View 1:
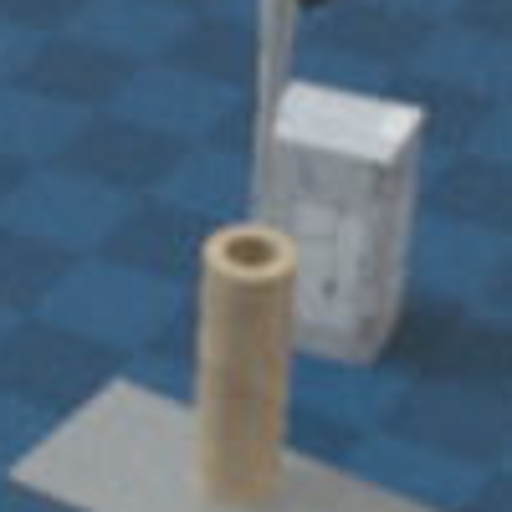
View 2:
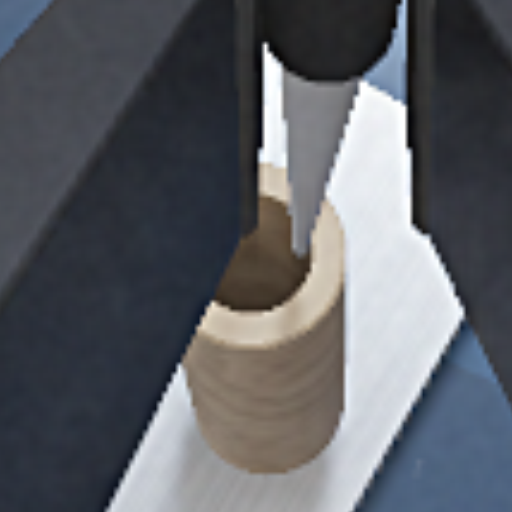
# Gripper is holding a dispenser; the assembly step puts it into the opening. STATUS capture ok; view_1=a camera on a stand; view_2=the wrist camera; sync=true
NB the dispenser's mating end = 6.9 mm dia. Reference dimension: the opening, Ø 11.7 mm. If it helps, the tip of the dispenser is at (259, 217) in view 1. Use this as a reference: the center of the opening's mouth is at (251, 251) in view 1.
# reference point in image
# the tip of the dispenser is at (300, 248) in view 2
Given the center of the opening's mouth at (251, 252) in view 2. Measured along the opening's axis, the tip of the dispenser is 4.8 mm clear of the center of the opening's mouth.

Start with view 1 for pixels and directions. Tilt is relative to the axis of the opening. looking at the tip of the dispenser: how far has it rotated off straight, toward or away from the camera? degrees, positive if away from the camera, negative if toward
-2.8°
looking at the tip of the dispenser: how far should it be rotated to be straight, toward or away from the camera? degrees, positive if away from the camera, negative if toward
+2.8°
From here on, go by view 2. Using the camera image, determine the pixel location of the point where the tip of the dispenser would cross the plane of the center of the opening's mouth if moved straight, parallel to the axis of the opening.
(301, 264)
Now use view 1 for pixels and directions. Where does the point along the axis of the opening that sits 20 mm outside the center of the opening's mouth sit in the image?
(257, 163)
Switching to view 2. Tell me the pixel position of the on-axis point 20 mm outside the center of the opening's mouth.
(243, 181)
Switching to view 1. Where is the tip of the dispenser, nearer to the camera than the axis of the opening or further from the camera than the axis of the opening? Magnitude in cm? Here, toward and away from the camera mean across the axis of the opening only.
further, 0.47 cm
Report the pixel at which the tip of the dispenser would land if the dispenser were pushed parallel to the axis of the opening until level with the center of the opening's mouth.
(257, 238)
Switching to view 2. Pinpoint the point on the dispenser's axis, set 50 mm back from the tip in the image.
(324, 50)
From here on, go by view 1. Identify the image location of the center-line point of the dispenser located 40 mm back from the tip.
(277, 29)
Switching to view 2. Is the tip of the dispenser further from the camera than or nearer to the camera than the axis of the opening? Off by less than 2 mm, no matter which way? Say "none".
none
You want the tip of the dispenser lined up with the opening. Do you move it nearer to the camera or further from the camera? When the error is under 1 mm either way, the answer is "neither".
further
